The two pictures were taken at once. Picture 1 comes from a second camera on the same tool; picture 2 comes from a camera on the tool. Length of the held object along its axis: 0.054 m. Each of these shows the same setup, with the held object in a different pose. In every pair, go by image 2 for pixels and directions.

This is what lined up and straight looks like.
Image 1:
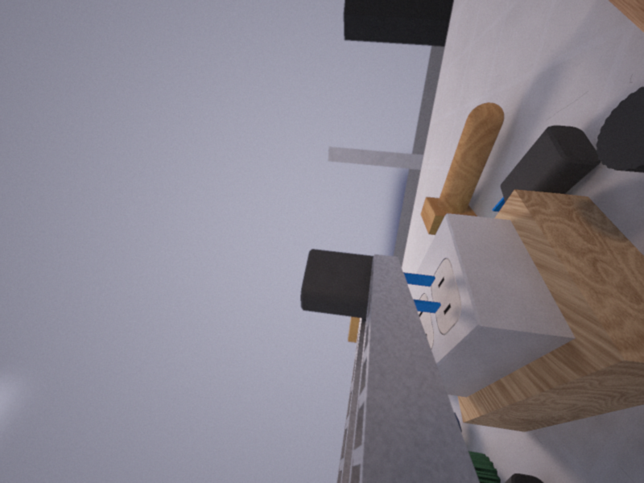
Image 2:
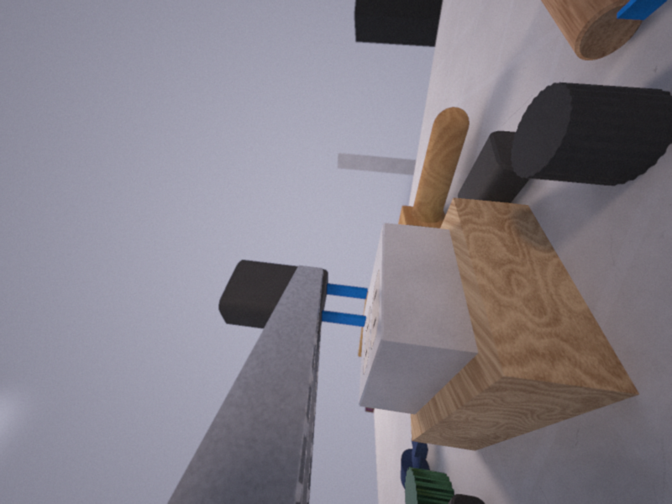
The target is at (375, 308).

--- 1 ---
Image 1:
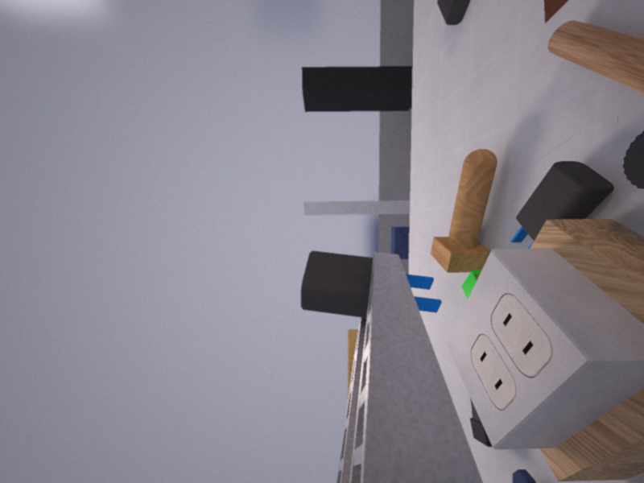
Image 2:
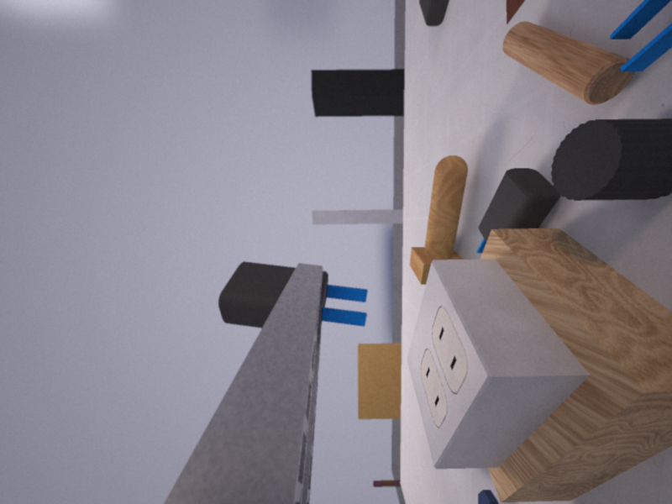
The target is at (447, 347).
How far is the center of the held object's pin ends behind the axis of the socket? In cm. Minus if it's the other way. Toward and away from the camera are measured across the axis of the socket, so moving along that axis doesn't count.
0.11
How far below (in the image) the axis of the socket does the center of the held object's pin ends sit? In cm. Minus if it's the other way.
-1.55

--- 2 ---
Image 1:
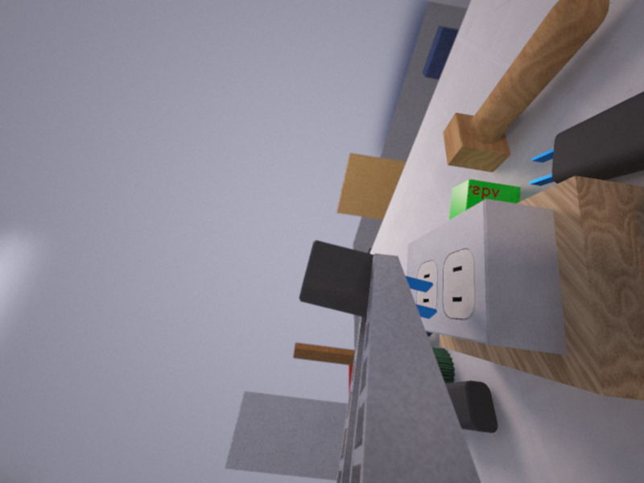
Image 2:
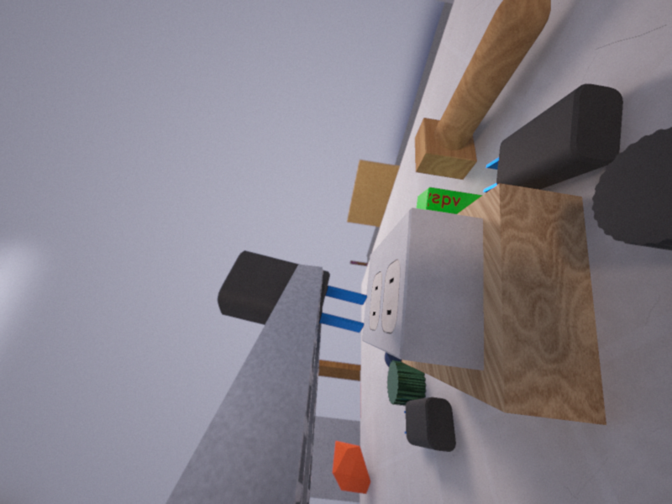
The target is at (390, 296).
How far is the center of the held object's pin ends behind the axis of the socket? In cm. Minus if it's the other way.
0.21
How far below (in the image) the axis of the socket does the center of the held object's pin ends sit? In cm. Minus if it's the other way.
0.83
